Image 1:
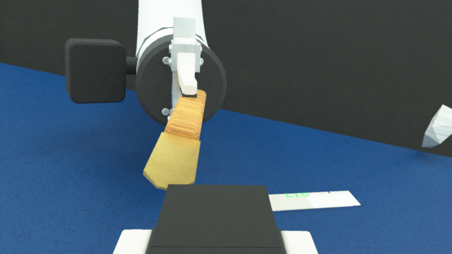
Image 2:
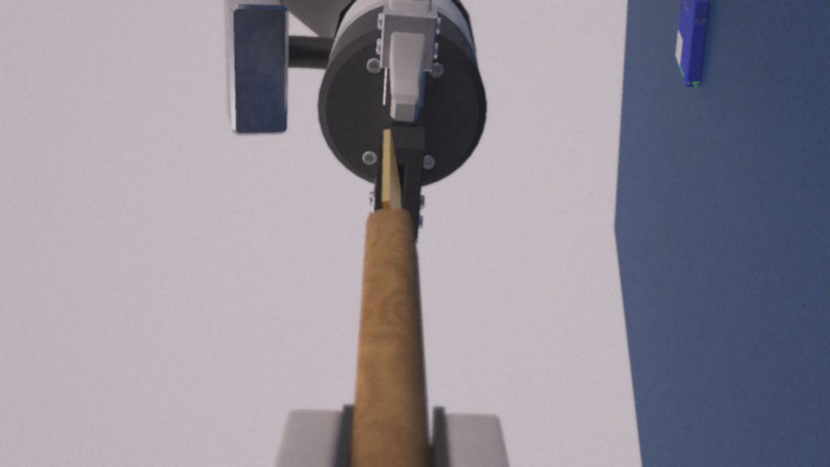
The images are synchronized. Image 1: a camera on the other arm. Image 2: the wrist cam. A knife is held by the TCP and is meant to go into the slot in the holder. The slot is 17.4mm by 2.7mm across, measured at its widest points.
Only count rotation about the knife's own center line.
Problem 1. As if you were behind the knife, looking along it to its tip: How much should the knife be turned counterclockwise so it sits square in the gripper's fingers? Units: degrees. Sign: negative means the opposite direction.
-11
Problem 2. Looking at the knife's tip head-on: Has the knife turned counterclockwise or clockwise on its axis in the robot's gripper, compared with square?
clockwise
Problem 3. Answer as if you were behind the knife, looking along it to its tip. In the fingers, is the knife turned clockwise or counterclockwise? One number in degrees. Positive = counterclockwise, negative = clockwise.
11
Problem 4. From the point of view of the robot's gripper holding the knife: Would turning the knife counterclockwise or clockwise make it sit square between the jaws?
clockwise
